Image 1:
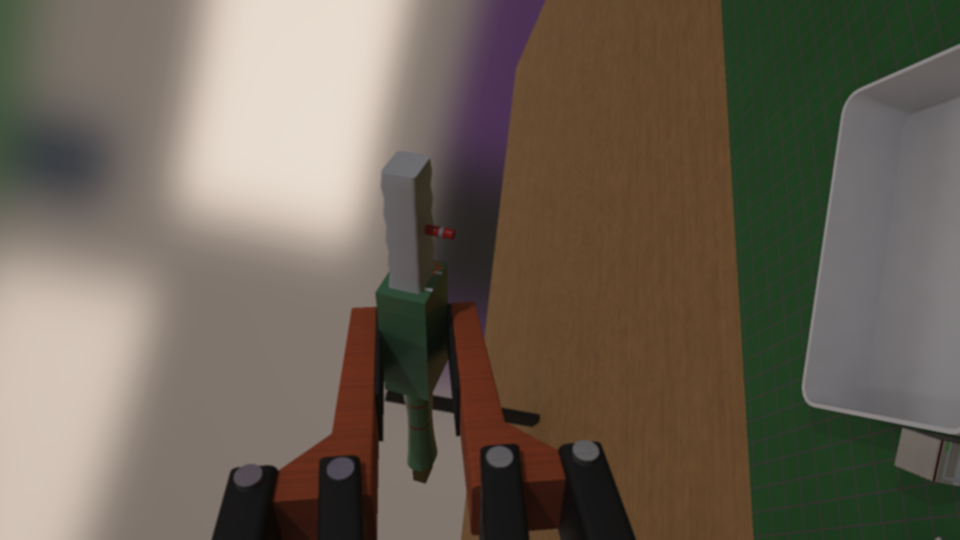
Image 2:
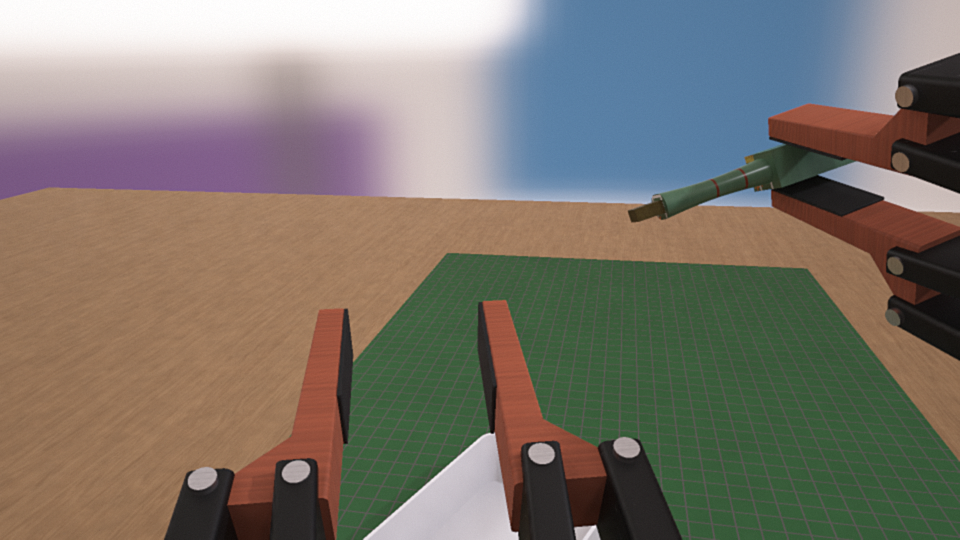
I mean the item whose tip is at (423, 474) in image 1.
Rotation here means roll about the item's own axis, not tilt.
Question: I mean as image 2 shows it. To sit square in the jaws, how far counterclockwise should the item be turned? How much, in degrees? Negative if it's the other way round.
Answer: -23
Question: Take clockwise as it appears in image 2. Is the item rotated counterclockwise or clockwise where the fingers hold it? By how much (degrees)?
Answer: 23° counterclockwise
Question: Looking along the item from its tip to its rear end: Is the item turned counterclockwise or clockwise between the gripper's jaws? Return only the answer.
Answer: counterclockwise
